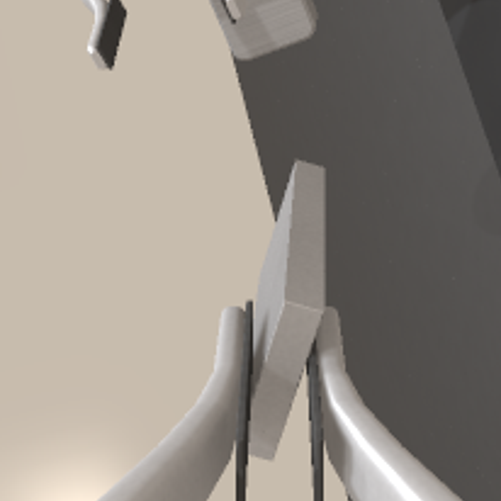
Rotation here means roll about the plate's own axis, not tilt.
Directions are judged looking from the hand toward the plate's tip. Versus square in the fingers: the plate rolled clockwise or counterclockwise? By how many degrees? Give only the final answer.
16° clockwise
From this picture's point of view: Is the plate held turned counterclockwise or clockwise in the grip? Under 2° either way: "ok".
Clockwise
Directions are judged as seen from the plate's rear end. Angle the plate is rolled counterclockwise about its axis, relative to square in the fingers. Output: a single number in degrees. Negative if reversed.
-16
